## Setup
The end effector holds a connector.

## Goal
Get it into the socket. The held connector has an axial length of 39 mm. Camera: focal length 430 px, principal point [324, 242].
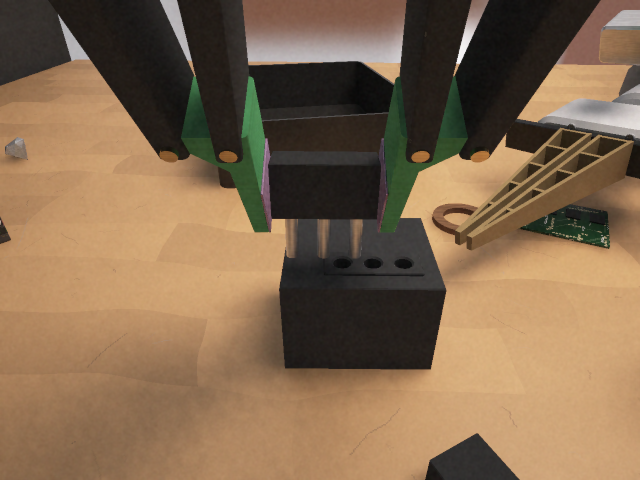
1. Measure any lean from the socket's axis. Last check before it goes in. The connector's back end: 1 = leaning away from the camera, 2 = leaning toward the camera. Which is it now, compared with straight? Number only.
1
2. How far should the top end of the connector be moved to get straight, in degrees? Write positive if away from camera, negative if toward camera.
-2°
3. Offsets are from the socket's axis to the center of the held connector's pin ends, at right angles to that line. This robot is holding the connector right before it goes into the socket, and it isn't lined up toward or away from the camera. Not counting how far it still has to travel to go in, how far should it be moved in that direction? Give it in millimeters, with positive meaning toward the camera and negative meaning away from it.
-2 mm
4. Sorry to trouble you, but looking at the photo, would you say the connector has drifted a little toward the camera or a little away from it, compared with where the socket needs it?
toward
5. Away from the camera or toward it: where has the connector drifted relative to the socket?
Toward it
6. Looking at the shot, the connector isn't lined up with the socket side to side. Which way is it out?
Left
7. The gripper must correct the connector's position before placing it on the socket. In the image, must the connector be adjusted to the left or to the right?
To the right
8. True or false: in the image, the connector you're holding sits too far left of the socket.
True
